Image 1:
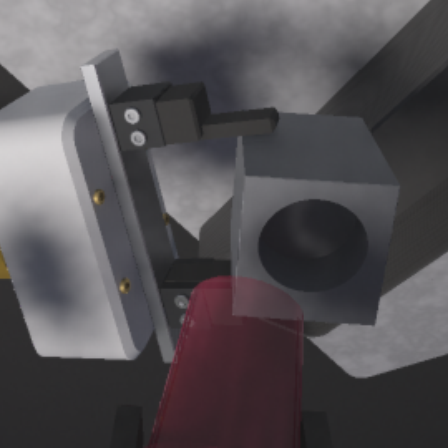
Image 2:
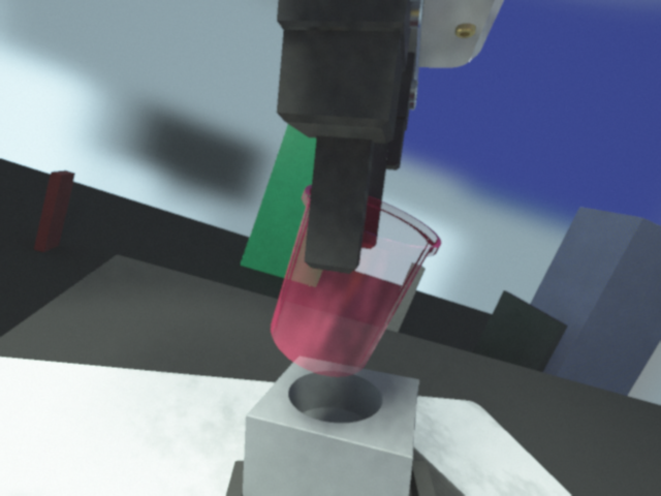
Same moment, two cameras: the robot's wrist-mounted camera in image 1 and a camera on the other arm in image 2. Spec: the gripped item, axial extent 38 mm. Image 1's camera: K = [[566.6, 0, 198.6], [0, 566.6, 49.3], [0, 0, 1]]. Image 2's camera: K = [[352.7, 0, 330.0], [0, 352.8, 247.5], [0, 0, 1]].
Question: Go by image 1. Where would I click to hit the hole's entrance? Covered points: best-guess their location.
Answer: [312, 247]

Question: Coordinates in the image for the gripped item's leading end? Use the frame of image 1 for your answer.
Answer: [246, 309]

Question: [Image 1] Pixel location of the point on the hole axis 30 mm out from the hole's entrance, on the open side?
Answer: [331, 325]

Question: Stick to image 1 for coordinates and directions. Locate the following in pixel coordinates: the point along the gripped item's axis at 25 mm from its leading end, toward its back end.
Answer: [228, 421]

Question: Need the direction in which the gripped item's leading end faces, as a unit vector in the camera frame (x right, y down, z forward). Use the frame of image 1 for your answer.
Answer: [0.21, -0.59, 0.78]

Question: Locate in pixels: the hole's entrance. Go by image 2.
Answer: [335, 393]

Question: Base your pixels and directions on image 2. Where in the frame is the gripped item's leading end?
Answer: [320, 337]

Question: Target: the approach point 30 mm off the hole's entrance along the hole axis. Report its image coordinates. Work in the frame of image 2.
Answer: [341, 307]

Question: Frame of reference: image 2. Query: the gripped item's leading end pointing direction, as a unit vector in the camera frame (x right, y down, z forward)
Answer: [-0.34, 0.87, 0.36]

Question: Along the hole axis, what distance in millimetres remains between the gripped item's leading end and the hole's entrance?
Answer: 27 mm

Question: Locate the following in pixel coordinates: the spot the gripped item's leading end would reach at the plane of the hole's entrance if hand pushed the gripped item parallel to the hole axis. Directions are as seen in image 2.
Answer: [314, 429]

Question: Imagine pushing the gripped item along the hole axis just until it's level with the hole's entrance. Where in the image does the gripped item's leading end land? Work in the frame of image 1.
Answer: [242, 240]

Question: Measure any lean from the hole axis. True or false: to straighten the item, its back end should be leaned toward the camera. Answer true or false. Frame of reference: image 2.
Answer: false

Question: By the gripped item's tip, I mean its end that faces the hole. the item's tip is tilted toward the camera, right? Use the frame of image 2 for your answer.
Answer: no

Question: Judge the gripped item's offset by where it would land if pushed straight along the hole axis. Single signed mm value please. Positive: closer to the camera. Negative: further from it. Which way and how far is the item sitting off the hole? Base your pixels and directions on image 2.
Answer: 20

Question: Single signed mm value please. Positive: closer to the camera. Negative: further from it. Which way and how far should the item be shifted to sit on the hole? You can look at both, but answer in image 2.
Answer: -20

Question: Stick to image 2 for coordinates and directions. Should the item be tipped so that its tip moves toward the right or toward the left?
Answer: Its tip should move toward the right.

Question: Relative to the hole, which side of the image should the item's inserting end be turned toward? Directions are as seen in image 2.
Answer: Right

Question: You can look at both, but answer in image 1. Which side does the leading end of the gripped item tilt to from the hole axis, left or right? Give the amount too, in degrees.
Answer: right, 13°

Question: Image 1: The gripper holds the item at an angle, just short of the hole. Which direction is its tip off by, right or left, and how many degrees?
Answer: Right, 13 degrees
